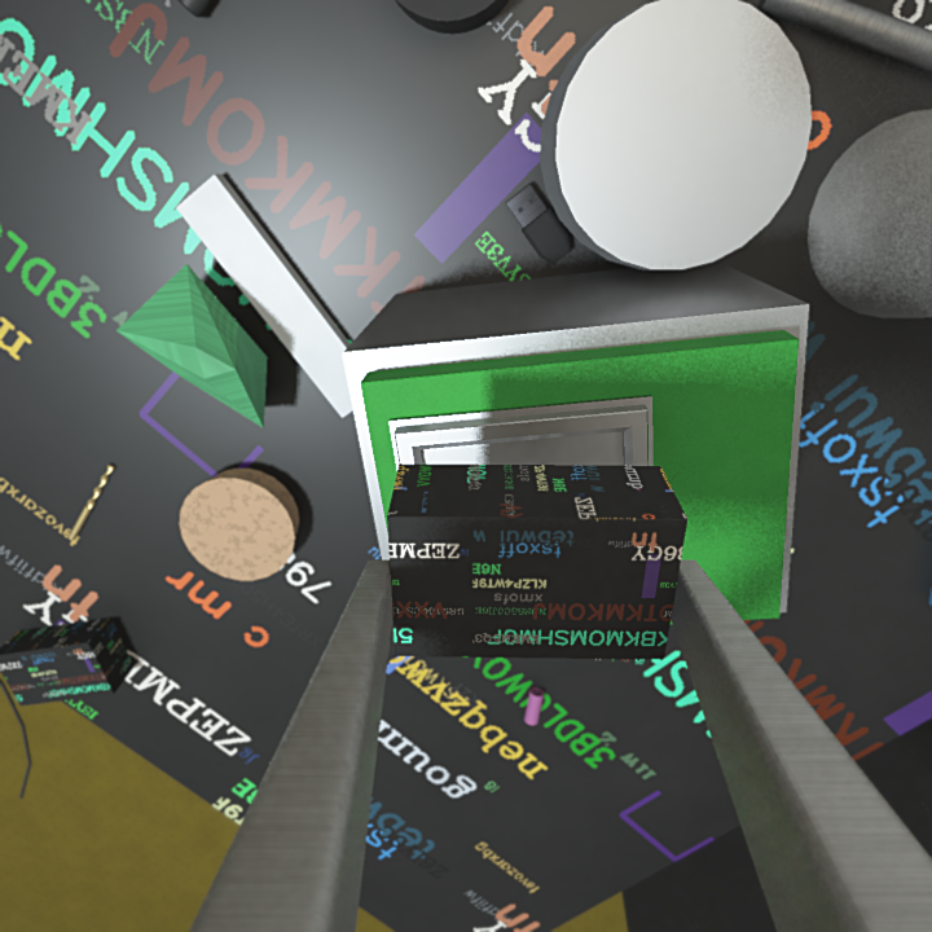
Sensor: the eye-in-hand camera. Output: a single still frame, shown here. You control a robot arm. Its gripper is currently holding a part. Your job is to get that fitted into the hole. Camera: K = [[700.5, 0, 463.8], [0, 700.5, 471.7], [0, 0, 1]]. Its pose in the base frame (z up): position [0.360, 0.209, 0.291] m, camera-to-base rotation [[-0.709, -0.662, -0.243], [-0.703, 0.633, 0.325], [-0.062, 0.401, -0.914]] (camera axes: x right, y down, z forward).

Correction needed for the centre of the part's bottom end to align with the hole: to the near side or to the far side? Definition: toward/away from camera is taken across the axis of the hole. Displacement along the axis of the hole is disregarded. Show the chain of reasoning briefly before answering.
Leading end at (526, 531), hole at (525, 500)
Gap along the axis ≈ 42.4 mm
Pushed straight in, it lands at (523, 459)
Its miss has a component of 40.8 px to the near side
Scale that way ≈ 3.21 px/mm
Offset = 40.8 / 3.21 = 12.7 mm
Final answer: Far side
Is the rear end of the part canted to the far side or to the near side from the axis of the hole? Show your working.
If it were straight, the part would be seen about 29° from end-on
It's seen about 32° from end-on
Its rear end leans 32 - 29 = 3° to the far side, so its leading end points to the near side
Final answer: Far side
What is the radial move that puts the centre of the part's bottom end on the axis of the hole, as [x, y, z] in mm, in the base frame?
[-9.8, 8.2, 0.0]
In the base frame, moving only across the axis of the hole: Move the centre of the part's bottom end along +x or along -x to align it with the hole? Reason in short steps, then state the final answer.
Move right ≈ 0.3 mm, along [-0.66, -0.75, 0.00]
Move to the far side ≈ 12.7 mm, along [-0.75, 0.66, 0.00]
x: 0.3 × -0.66 + 12.7 × -0.75 = -9.7 mm
Final answer: -x
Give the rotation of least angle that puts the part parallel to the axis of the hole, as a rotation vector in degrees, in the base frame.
[1, 4, 0]
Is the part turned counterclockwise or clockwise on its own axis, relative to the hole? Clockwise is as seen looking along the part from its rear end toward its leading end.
Clockwise
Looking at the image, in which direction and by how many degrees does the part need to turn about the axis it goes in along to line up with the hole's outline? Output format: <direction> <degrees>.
counterclockwise 7
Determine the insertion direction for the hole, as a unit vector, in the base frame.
[0.00, 0.00, -1.00]
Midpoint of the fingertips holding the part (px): (530, 577)
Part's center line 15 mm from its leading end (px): (530, 570)
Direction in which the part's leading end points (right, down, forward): [0.02, -0.46, 0.89]
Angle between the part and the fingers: 3 degrees
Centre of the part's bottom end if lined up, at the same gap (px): (529, 580)
